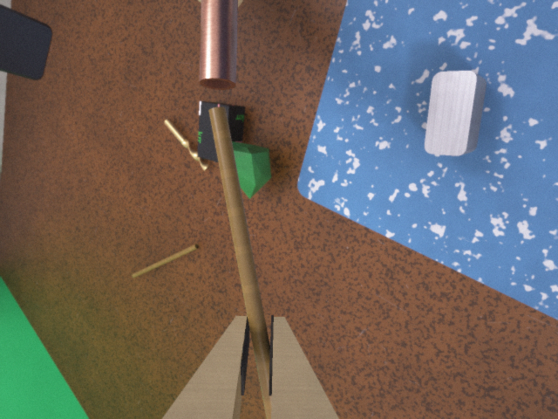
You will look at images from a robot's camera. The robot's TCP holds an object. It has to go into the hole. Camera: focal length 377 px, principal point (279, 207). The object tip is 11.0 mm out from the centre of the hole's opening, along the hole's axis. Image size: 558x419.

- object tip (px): (217, 109)
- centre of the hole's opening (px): (217, 84)
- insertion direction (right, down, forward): [0.02, -1.00, 0.00]
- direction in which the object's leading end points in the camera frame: [-0.18, -0.98, 0.00]
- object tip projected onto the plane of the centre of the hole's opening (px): (217, 77)
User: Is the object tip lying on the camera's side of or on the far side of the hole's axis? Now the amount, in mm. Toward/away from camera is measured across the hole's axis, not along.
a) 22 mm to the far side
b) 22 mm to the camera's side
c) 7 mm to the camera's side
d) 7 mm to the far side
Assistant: c
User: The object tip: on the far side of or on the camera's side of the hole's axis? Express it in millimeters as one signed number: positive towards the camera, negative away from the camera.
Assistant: 7
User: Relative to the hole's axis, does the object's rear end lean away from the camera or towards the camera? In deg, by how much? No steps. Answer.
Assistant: towards, 2°
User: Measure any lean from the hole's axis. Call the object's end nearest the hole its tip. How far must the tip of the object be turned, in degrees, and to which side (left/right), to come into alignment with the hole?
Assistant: 12 degrees, right
